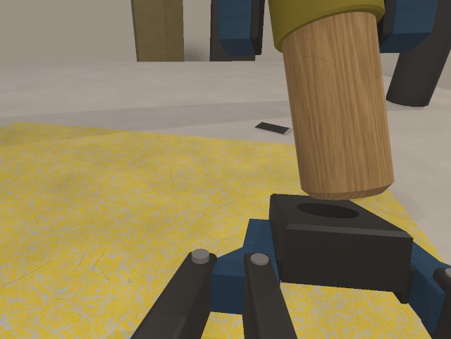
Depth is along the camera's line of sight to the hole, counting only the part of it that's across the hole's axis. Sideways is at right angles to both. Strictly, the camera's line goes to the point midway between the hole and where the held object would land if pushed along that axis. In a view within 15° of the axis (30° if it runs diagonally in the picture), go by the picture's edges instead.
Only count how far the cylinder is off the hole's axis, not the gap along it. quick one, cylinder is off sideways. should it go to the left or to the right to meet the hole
to the left

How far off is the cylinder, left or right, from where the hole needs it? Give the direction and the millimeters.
4 mm right

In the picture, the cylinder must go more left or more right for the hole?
More left

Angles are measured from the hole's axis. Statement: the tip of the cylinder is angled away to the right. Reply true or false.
true

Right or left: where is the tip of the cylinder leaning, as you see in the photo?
right

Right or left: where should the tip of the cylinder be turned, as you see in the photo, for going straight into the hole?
left

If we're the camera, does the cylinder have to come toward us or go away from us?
away from us

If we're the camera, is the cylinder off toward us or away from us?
toward us

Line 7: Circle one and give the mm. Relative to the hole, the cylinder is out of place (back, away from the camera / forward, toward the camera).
Forward, toward the camera, 28 mm
